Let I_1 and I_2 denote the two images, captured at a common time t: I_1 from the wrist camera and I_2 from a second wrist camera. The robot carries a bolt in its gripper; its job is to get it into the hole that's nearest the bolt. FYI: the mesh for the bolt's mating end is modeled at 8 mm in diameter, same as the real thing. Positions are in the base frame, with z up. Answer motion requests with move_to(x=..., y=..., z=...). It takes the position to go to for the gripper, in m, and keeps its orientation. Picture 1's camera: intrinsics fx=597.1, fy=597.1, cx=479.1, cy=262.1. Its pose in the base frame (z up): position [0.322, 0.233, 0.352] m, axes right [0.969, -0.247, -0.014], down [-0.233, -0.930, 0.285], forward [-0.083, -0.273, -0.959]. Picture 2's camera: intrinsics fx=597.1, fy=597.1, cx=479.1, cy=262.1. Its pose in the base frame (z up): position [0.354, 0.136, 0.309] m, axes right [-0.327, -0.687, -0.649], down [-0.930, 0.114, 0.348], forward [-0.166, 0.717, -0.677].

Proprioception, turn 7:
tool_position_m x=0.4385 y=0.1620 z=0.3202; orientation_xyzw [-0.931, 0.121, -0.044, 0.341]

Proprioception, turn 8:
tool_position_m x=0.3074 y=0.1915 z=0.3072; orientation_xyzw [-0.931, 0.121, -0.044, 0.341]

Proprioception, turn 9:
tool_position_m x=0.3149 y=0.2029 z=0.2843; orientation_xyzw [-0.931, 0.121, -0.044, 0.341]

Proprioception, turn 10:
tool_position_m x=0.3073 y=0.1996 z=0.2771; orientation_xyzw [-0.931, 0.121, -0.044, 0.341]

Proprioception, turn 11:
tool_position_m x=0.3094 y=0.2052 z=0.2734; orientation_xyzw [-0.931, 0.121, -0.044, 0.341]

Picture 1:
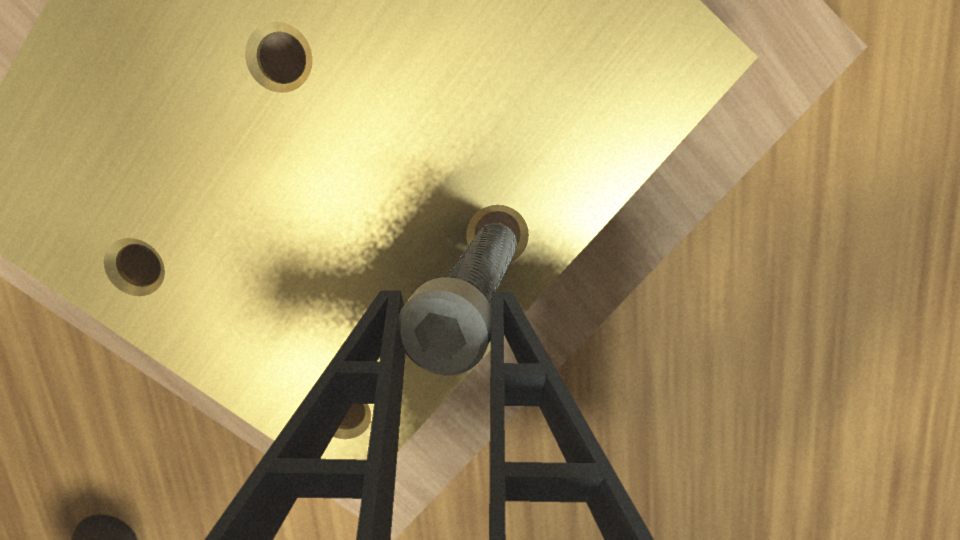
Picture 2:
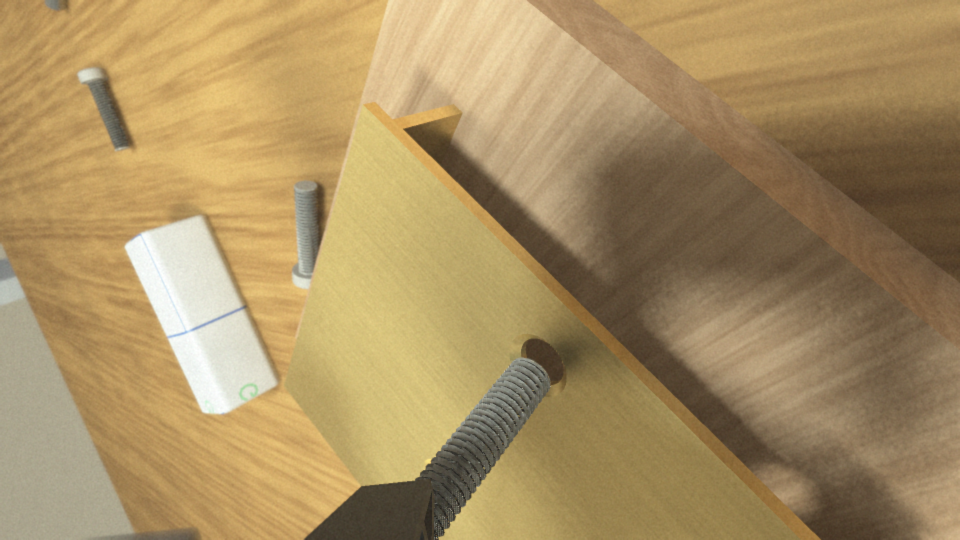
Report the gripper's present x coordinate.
0.3094 m

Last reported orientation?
[-0.931, 0.121, -0.044, 0.341]

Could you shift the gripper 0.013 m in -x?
move_to(x=0.2964, y=0.2052, z=0.2734)
